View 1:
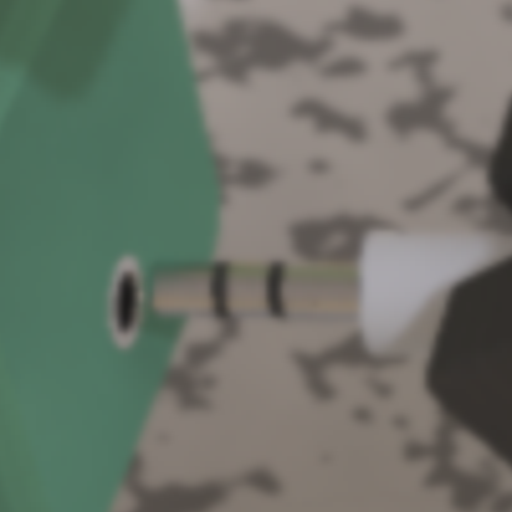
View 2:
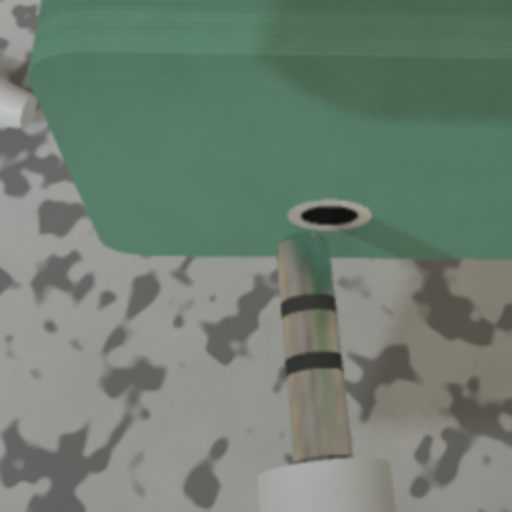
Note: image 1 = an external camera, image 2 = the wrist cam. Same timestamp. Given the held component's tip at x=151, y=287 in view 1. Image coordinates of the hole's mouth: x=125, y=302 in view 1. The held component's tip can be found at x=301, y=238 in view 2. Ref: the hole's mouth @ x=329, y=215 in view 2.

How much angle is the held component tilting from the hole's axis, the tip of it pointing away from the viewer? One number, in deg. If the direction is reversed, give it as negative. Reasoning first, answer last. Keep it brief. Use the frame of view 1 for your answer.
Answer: If it were straight, the held component would be seen about 71° from end-on
It's seen about 75° from end-on
Its tail end leans 75 - 71 = 4° away from the viewer, so its tip points toward the viewer
Final answer: -4
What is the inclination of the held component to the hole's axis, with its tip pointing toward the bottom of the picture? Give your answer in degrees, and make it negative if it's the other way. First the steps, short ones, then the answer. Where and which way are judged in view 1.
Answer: Tip at x=151, y=287
10 mm back along its center line: x=309, y=291
If it were straight, that would be at x=306, y=303
The difference has a component of 12.1 px toward the top of the picture
At about 15.98 px/mm, that's 12.1 / 15.98 = 0.8 mm
Its tail end leans asin(0.8 / 10) = 5° that way, so its tip points toward the bottom of the picture
Final answer: 5
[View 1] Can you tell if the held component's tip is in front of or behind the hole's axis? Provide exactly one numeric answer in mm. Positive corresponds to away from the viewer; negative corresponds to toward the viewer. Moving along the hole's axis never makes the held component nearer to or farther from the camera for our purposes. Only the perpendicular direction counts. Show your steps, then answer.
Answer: View 1: tip at x=151, y=287, hole at x=125, y=302
View 2: tip at x=301, y=238, hole at x=329, y=215
Let g be the gap along the axis, d the offset away from view 1's camera, and s the offset downward in view 1
s ≈ -1.1 mm
In view 1 it looks 1.5 mm out along the axis: 0.94 g + 0.33 d = 1.5
In view 2 it looks -1.8 mm across the axis (right is positive): 0.67 d - 0.74 s = -1.8
Solving: g = 3.0 mm, d = -3.9 mm
Final answer: -3.9
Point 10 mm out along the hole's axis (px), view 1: x=277, y=318
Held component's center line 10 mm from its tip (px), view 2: x=317, y=397
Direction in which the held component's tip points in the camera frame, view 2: [-0.10, -0.84, 0.53]
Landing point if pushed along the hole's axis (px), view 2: x=302, y=196
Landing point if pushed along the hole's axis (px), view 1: x=105, y=282
